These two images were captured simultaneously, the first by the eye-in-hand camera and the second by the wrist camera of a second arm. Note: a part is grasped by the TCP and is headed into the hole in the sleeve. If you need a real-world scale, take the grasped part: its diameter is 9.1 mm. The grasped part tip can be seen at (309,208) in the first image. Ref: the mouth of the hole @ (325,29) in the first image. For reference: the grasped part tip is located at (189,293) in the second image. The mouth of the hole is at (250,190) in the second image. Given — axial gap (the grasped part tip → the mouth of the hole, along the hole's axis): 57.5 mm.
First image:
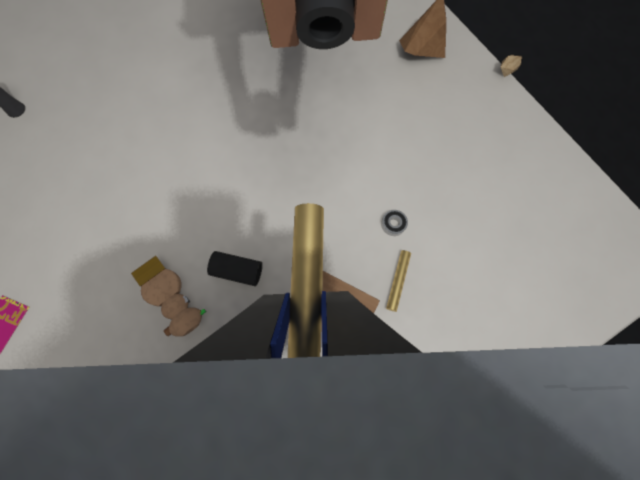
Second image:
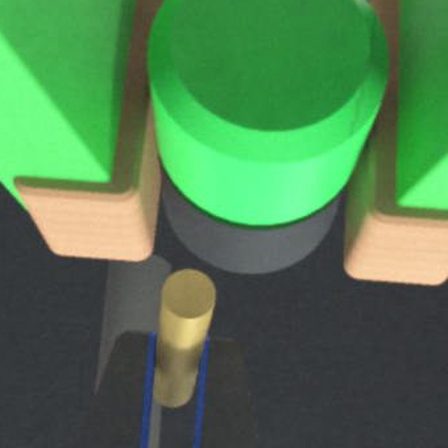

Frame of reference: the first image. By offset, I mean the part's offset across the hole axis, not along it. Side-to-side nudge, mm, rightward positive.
7.8 mm
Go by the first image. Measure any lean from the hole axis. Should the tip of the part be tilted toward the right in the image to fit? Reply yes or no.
no
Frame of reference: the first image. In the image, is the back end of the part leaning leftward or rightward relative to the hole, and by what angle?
Leftward, 4.0°
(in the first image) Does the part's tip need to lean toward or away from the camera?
It needs to lean toward the camera.
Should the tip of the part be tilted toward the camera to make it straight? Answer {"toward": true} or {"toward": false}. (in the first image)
{"toward": true}
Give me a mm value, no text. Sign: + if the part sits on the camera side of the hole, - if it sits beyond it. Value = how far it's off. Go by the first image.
-3.6
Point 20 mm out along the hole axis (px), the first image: (328,87)
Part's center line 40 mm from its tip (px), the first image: (304,343)
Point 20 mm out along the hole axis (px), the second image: (242,248)
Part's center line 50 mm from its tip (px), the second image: (173,384)
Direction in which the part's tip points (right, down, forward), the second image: [0.13, -0.47, -0.87]
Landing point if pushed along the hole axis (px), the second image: (181,153)
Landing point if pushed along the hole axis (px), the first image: (302,39)
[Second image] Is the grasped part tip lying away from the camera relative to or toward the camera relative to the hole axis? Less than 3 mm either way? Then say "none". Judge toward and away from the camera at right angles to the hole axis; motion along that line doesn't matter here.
Away
